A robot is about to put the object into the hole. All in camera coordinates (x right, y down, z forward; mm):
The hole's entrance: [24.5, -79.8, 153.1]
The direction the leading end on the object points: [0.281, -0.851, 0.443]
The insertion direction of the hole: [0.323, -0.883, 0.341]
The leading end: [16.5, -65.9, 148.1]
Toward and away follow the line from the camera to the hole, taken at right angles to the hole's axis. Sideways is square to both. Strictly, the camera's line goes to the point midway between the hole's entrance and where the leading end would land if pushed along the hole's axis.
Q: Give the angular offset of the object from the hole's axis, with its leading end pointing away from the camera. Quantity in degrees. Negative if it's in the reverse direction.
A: 6

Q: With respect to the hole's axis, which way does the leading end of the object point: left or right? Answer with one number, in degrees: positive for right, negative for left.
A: -1

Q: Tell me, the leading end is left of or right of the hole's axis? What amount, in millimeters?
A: left, 2.8 mm

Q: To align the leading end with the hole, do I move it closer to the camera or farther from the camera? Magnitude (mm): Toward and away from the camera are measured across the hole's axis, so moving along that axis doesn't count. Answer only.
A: closer, 0.8 mm
